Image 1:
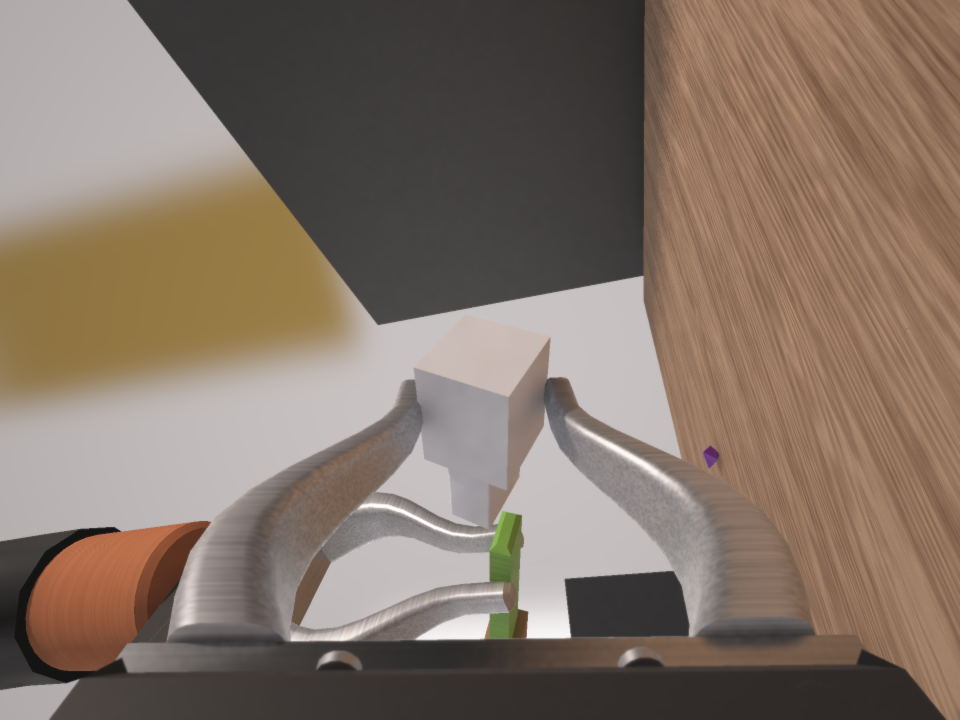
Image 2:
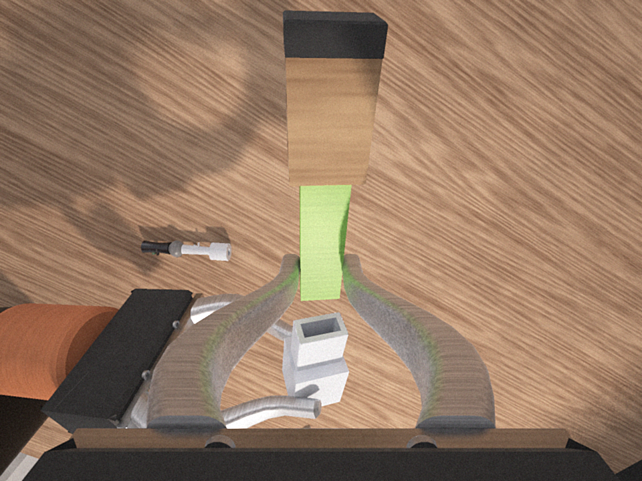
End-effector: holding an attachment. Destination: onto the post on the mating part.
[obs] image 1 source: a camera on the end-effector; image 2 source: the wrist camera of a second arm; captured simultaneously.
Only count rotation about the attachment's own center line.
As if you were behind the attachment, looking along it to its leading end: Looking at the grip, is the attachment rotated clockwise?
Yes
